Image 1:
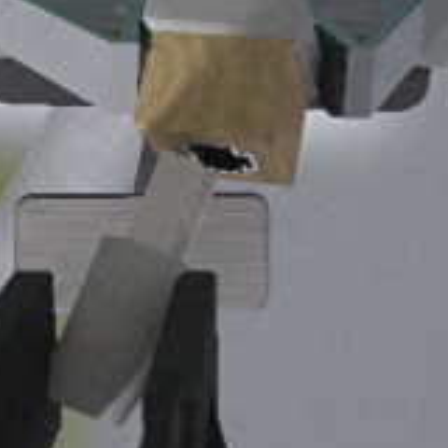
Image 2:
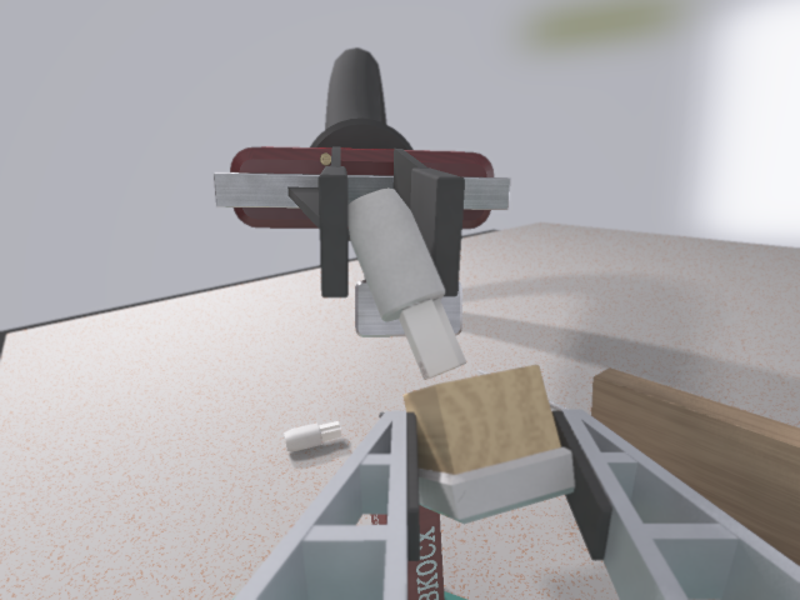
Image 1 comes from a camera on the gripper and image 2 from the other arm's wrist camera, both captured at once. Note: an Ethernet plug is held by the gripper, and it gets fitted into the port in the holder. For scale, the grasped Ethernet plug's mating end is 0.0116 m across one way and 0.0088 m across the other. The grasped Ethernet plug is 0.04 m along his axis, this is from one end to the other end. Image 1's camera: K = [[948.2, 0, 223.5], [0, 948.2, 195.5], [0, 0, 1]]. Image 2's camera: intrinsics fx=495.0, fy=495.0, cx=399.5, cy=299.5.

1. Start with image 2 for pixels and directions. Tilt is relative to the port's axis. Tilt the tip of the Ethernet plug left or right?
Left
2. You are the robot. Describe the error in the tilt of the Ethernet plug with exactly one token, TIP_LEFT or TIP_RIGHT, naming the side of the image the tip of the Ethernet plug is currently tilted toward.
TIP_RIGHT
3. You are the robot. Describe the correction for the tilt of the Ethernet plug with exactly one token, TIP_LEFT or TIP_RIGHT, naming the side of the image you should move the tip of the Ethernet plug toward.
TIP_LEFT
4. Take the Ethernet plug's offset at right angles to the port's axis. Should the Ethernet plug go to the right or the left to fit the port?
It should go to the right.
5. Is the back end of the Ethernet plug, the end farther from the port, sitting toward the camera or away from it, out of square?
Toward the camera
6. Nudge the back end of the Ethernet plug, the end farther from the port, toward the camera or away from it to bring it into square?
Away from it
